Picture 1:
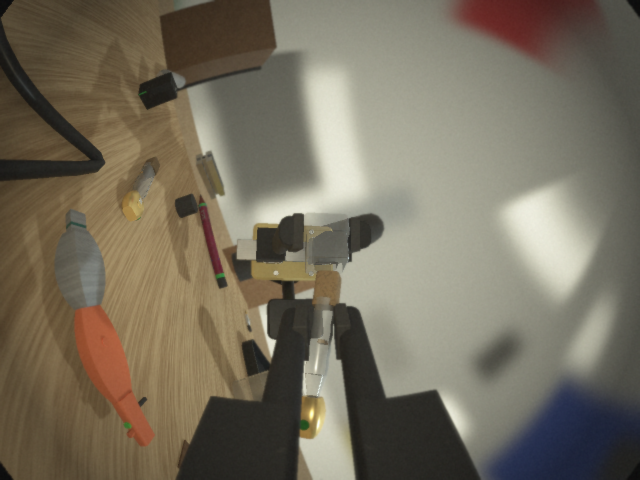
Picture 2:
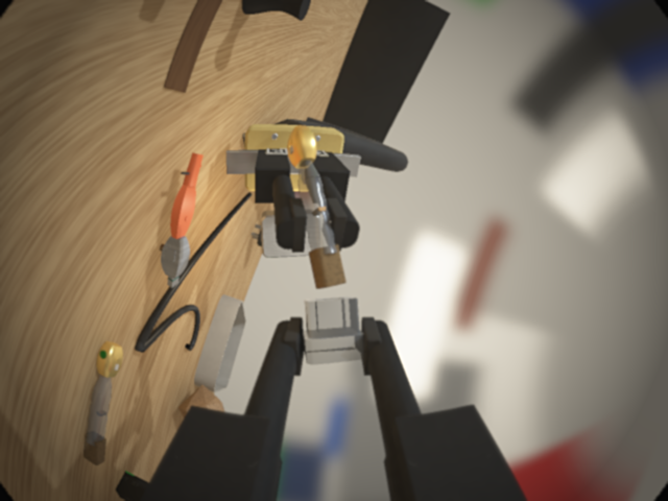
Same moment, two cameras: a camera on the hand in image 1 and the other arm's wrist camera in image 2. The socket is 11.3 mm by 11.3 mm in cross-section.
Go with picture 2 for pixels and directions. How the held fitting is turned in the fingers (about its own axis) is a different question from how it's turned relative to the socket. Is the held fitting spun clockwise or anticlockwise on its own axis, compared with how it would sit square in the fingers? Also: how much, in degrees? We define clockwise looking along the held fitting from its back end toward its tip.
13° anticlockwise
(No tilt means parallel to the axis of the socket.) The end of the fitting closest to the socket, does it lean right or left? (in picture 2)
It leans right.
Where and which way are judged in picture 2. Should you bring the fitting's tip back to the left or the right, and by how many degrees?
The left, 9°
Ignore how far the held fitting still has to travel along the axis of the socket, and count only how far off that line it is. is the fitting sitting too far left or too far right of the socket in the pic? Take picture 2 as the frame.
too far right
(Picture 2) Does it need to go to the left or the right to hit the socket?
left
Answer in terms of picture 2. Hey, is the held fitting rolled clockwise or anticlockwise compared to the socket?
Anticlockwise
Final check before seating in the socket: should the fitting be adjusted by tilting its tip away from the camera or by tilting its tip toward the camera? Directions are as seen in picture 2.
It should be adjusted by tilting its tip 2° toward the camera.
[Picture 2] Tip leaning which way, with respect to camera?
Away from the camera.
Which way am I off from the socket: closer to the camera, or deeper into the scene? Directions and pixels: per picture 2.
Deeper into the scene.
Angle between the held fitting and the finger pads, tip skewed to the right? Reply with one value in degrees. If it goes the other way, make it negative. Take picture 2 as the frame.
9
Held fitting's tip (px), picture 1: [329, 275]
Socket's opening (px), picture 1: [325, 266]
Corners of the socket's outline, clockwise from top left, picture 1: [315, 261], [339, 261], [335, 271], [313, 270]
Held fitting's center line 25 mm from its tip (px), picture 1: [322, 326]
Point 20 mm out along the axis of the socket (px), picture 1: [327, 306]
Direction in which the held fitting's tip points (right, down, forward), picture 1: [0.13, -0.86, 0.50]
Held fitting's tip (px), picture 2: [331, 286]
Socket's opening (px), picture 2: [329, 298]
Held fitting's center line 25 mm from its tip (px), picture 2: [318, 228]
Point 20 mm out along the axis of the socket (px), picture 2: [326, 250]
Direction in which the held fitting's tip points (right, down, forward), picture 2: [0.21, 0.97, -0.10]
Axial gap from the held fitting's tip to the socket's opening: 5.1 mm
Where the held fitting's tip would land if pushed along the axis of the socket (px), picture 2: [331, 298]
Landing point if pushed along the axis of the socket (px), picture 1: [329, 265]
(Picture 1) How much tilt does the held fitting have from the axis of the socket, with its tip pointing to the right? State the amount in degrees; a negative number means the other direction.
9
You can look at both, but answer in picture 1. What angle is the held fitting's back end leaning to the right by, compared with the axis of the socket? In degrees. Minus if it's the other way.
-9
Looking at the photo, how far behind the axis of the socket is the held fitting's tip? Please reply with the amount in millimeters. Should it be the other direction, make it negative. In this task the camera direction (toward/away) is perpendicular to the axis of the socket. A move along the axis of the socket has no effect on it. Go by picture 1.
-1.3
